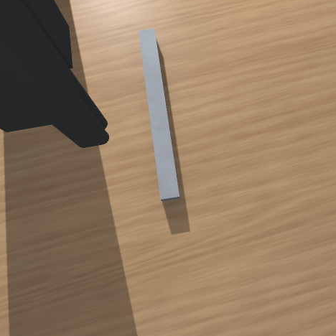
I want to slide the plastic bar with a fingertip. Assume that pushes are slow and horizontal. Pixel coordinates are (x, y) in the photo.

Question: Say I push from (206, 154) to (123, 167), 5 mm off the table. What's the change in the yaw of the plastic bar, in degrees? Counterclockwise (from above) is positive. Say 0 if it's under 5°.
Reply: -31
